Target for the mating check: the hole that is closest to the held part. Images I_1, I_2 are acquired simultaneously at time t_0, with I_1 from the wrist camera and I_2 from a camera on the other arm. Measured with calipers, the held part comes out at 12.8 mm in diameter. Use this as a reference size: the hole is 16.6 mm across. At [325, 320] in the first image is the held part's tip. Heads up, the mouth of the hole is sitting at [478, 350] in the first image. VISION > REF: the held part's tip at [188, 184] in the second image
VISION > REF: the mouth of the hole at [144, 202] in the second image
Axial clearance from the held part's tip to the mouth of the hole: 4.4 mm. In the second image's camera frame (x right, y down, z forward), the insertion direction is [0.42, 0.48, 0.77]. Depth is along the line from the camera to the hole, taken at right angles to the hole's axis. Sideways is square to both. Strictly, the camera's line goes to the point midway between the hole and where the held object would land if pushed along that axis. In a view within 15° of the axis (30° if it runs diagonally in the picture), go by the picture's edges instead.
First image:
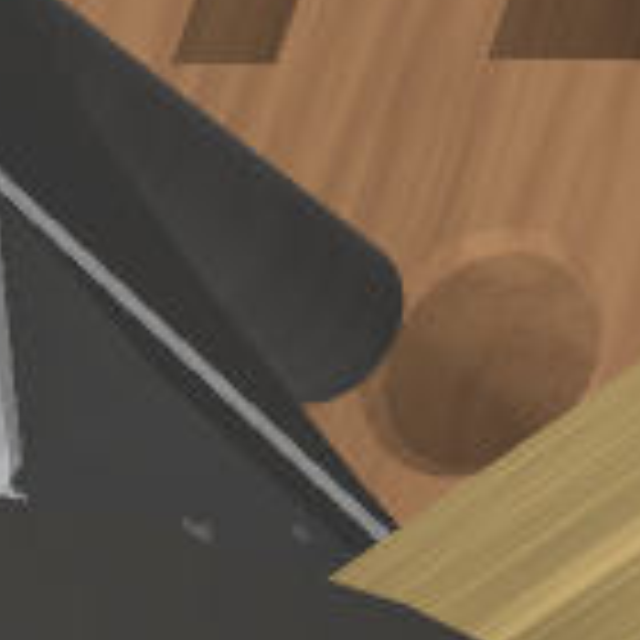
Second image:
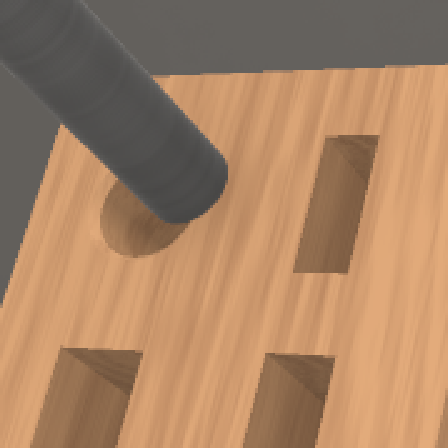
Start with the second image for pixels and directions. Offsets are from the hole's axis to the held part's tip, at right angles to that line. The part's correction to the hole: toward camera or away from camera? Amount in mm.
Away from camera, 7.8 mm.
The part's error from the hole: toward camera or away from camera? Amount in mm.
Toward camera, 7.8 mm.
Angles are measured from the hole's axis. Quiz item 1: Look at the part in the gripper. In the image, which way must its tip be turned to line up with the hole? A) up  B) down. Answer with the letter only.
A
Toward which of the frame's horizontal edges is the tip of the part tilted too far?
Toward the bottom edge
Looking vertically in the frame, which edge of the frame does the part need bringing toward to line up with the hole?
The bottom edge
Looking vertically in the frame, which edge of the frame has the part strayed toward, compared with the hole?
The top edge
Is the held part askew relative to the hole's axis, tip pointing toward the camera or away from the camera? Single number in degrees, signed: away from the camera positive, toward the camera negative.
-2
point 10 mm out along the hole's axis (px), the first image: [401, 284]
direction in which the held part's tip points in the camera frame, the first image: [0.66, 0.49, 0.56]
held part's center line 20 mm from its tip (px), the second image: [115, 108]
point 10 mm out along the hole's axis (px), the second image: [108, 170]
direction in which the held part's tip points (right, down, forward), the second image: [0.42, 0.52, 0.74]
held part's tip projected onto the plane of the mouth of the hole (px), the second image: [203, 198]
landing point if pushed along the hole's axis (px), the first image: [359, 348]
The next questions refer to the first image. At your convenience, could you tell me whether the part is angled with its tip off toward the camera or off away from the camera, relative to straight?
Away
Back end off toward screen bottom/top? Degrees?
Toward screen bottom, 2°
